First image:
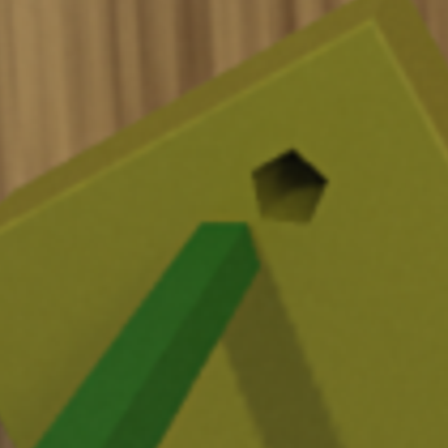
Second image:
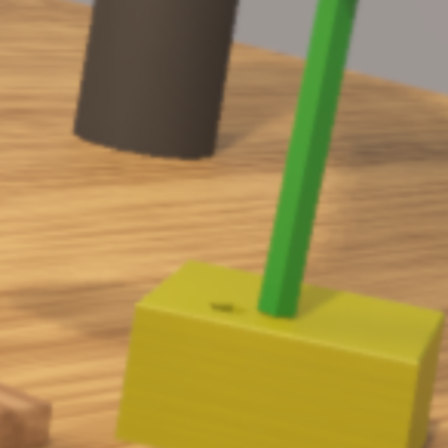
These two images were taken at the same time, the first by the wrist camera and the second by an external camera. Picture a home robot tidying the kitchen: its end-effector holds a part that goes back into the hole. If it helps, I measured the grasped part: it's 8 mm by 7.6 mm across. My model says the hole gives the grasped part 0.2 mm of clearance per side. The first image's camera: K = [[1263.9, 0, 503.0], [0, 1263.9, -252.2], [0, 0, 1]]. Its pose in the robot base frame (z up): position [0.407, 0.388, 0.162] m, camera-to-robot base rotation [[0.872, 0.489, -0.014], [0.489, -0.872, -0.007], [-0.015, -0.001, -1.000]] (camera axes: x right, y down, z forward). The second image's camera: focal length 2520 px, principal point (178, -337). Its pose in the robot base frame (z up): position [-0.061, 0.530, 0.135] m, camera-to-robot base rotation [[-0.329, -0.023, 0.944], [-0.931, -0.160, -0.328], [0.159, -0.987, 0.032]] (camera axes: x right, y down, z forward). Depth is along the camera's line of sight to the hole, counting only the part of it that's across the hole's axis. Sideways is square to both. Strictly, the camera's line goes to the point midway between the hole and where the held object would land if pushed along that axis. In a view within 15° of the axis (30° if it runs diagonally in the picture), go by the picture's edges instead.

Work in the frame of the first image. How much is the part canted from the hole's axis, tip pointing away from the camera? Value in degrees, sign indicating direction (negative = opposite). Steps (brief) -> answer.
Tip at (225, 251)
30 mm back along its center line: (127, 401)
If it were straight, that would be at (140, 394)
The difference has a component of 12.4 px away from the camera
At about 11.99 px/mm, that's 12.4 / 11.99 = 1.0 mm
Its back end leans asin(1.0 / 30) = 2° that way, so its tip points towards the camera
Answer: -2
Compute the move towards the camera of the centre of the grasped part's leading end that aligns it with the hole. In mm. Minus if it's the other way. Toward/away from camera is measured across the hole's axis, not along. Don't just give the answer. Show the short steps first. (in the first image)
The first image: tip at (225, 251), hole at (288, 188)
The second image: tip at (275, 314), hole at (229, 308)
Let g be the gap along the axis, d the offset away from the first image's camera, and s the offset to the right in the first image
s ≈ -2.6 mm
In the first image it looks 8.5 mm out along the axis: 0.37 g + 0.93 d + 0.02 s = 8.5
In the second image it looks 0.5 mm out along the axis: 0.98 g + 0.08 d + 0.19 s = 0.5
Solving: g = 0.3 mm, d = 9.1 mm
Answer: 9.1
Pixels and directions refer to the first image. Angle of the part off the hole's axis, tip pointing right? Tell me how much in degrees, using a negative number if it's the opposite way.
1
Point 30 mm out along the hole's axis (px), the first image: (221, 313)
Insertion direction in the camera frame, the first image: [0.02, 0.00, 1.00]
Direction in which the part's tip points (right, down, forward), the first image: [0.05, -0.02, 1.00]
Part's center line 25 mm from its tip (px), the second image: (300, 190)
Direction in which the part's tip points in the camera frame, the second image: [-0.20, 0.98, -0.02]
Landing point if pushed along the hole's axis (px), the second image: (275, 315)
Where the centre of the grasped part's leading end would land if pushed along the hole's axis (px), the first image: (226, 250)
